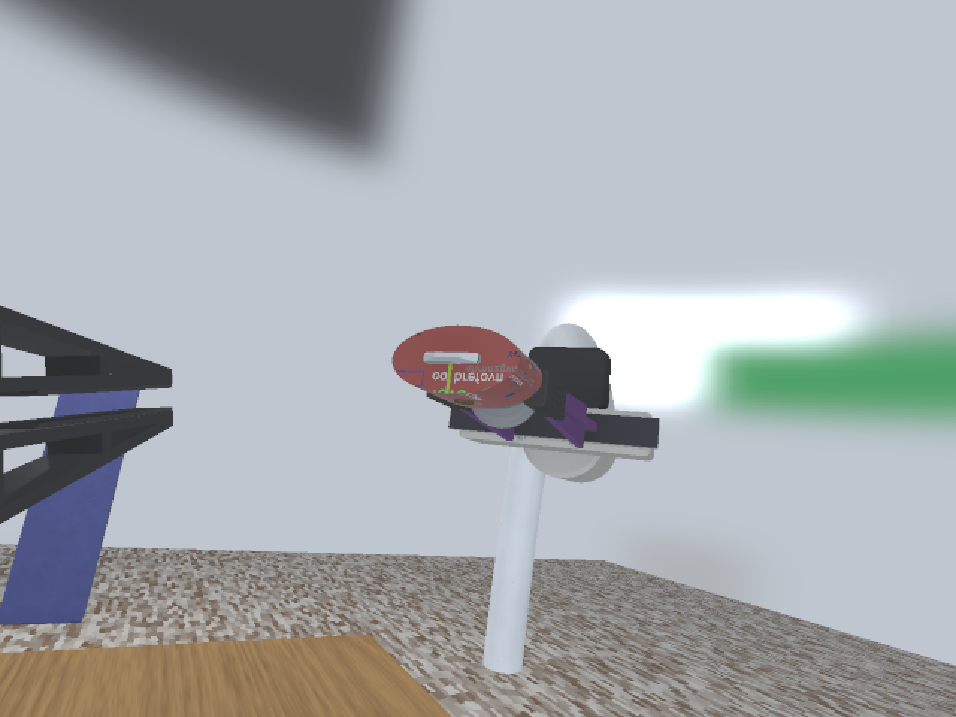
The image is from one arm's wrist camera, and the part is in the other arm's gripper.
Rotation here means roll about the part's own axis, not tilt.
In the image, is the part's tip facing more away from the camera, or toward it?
toward
